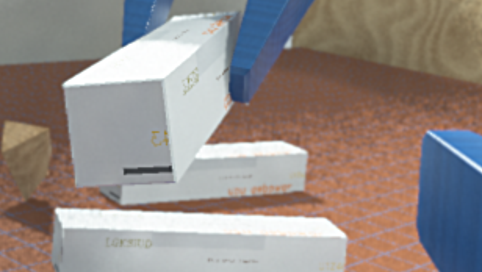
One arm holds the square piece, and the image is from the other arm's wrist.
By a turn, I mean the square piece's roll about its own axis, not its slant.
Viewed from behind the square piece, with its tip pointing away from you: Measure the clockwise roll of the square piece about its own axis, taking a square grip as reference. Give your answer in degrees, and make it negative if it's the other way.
15
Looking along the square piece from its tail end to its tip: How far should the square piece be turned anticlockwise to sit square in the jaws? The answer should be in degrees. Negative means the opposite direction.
15
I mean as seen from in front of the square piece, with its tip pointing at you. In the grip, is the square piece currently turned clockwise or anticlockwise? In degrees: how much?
15° anticlockwise
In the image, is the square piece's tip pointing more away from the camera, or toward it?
toward
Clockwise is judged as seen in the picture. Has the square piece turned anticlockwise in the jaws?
yes
